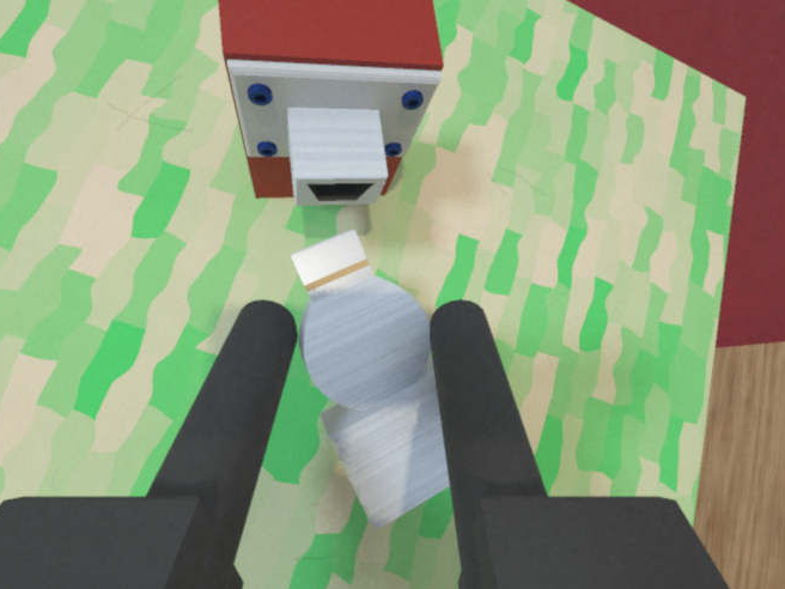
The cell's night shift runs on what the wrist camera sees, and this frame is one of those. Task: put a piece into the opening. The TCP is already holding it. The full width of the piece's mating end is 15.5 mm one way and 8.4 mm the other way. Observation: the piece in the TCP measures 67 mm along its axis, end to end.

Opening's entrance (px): [339, 192]
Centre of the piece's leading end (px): [320, 242]
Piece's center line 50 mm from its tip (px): [400, 425]
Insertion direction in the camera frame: [-0.13, -0.98, 0.14]
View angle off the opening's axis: 63.5°
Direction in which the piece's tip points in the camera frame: [-0.38, -0.90, -0.20]
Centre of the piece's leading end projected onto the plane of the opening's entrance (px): [314, 188]

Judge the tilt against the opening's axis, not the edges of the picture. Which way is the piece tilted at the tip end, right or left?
Left

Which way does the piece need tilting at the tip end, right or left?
Right

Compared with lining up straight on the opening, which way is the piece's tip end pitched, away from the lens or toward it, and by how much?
Toward the lens, 18.2°

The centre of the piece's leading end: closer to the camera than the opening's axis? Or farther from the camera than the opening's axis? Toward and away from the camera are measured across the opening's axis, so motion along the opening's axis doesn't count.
Closer
